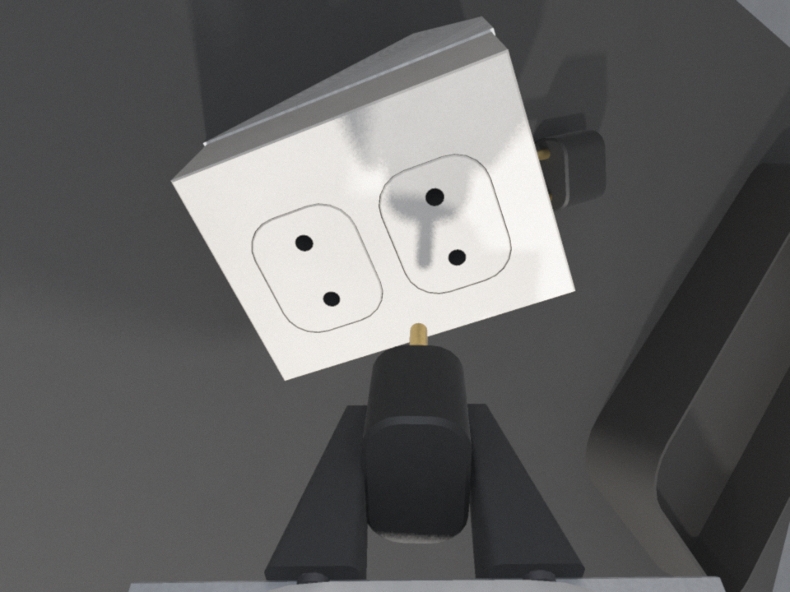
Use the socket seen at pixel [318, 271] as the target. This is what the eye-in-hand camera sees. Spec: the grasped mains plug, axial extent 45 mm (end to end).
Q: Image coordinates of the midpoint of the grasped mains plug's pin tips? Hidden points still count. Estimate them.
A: (418, 361)
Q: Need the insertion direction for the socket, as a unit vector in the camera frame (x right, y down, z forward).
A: [0.02, -0.49, 0.87]
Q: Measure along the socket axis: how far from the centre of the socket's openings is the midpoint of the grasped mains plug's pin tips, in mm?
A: 26.6 mm
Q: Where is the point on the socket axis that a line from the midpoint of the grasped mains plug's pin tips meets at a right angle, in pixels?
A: (305, 319)
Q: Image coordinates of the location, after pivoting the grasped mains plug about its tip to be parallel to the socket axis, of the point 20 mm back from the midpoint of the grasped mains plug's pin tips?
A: (419, 411)
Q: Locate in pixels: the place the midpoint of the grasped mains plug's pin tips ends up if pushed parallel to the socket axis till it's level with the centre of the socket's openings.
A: (417, 310)
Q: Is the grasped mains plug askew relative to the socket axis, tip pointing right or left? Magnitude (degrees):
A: 1.8 deg right
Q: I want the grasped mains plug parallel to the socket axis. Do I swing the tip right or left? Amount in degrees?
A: 1.8 deg left
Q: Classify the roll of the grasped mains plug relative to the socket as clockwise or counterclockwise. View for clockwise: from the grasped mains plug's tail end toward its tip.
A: Clockwise
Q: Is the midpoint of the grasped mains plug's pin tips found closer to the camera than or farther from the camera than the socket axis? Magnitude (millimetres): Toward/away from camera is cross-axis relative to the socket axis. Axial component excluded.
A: 8.8 mm farther
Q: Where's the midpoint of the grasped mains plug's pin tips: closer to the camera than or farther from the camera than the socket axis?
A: Farther
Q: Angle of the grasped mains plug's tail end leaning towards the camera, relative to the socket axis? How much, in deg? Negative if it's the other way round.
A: 2.6
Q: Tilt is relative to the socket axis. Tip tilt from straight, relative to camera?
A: 2.6° away from the camera.
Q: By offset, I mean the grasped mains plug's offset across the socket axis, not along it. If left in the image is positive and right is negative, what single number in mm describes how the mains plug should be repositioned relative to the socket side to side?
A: +29.7 mm
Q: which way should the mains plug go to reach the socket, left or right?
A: left
